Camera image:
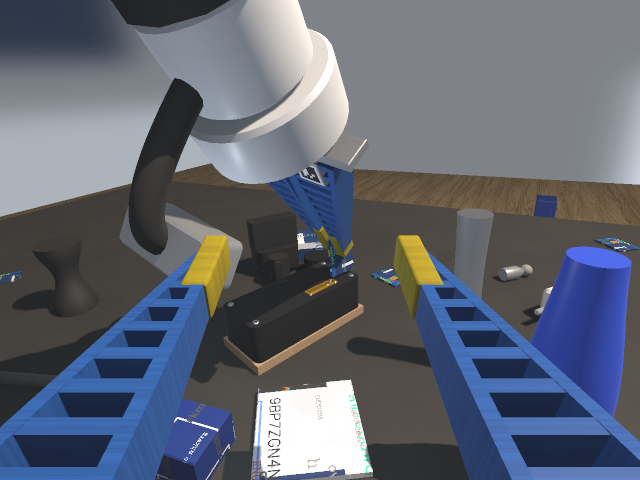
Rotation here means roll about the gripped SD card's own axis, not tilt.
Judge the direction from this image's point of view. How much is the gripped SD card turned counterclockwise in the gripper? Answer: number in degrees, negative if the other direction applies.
-11
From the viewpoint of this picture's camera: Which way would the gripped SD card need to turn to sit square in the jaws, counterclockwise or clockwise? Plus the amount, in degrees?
Counterclockwise, 11°
